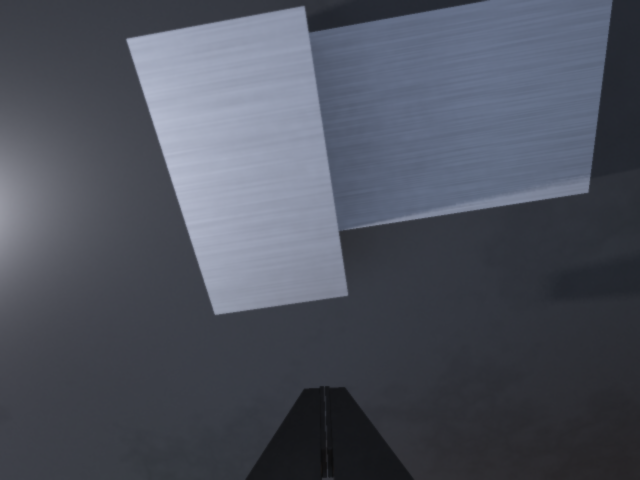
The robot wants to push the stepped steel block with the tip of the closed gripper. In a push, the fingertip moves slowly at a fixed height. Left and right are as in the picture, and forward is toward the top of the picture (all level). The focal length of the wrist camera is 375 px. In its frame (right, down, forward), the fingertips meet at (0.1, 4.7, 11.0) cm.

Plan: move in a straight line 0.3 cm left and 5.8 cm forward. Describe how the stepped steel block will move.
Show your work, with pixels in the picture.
The push goes from (325, 399) to (313, 210).
In the picture, it goes mostly up.
The center of mass is at (340, 143). Projected to the push's height, it's at (346, 158).
The push's line passes left of the center of mass.
Pushing up, left of the center of mass, turns it clockwise.
Answer: It slides, and turns clockwise by about 10° (seen from above).
